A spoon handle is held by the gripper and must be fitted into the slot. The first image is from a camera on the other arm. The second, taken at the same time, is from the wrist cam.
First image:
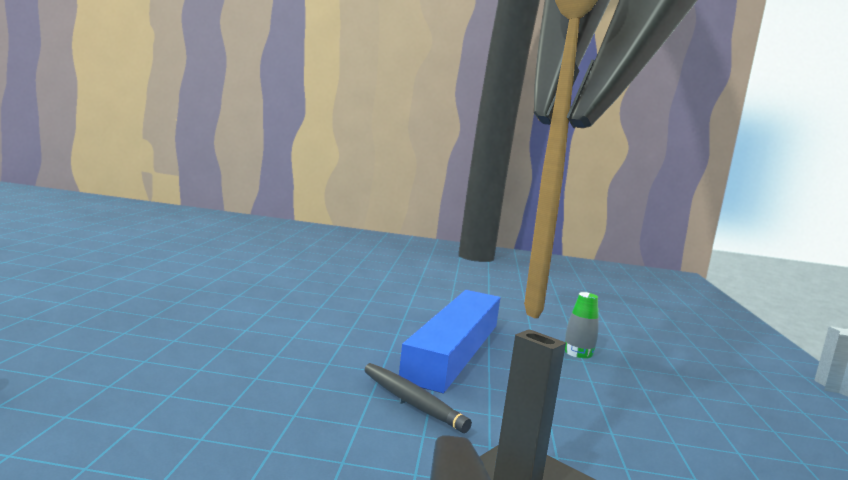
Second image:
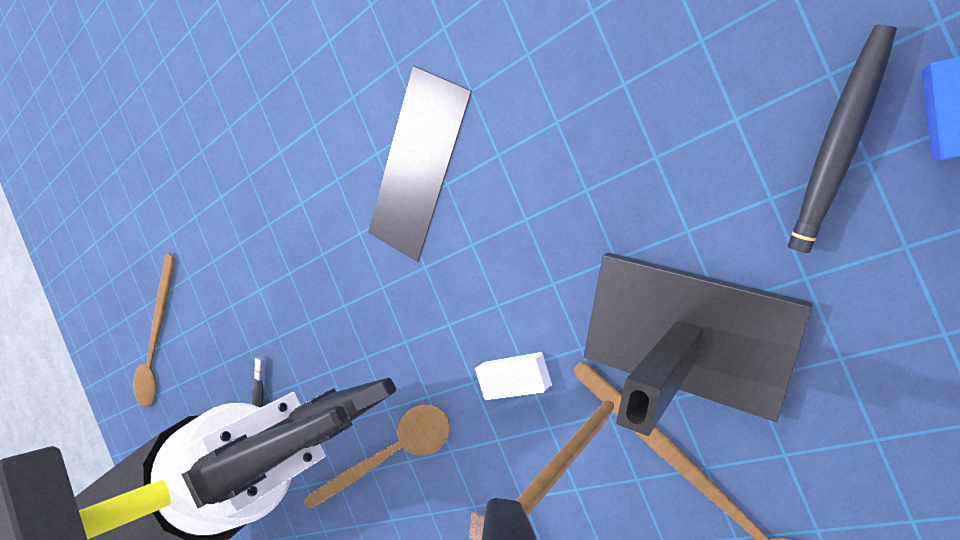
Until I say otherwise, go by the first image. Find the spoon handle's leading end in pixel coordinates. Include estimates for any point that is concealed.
[532, 316]
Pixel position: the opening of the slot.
[540, 338]
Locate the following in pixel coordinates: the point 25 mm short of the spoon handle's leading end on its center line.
[541, 251]
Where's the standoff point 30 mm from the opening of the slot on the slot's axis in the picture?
[552, 263]
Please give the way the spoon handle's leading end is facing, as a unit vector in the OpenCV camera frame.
[-0.10, 0.98, 0.19]
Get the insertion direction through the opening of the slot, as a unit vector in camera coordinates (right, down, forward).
[-0.11, 0.97, 0.20]
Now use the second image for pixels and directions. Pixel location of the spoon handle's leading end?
[608, 408]
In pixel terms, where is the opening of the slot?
[637, 407]
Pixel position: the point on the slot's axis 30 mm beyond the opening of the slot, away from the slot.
[606, 449]
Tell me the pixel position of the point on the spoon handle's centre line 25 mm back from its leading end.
[579, 442]
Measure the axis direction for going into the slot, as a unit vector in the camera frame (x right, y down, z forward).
[0.51, -0.19, 0.84]
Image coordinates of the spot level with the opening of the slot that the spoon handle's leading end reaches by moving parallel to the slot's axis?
[618, 396]
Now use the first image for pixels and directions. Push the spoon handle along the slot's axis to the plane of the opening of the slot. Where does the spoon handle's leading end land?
[528, 341]
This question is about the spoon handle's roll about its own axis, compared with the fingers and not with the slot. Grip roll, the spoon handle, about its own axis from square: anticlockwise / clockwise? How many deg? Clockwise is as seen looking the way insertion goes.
16 degrees clockwise
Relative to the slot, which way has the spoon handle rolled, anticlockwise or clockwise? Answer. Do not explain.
Clockwise
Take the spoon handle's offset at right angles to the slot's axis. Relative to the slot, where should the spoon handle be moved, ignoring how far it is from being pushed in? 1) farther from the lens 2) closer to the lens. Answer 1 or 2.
1
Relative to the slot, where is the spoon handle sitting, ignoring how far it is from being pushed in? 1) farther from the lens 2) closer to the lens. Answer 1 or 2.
2
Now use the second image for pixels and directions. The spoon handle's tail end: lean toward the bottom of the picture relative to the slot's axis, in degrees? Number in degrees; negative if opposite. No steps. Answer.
-1
